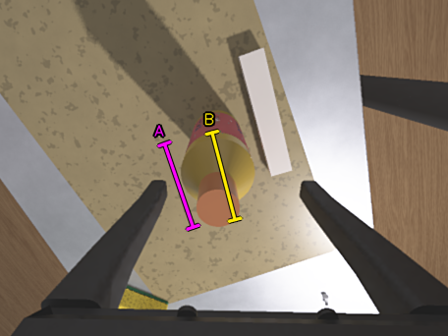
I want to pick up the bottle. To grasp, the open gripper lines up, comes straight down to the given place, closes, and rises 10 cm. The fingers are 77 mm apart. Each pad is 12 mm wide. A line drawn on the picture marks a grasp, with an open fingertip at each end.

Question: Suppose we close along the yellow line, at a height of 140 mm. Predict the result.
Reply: It's held firmly, and lifts cleanly.
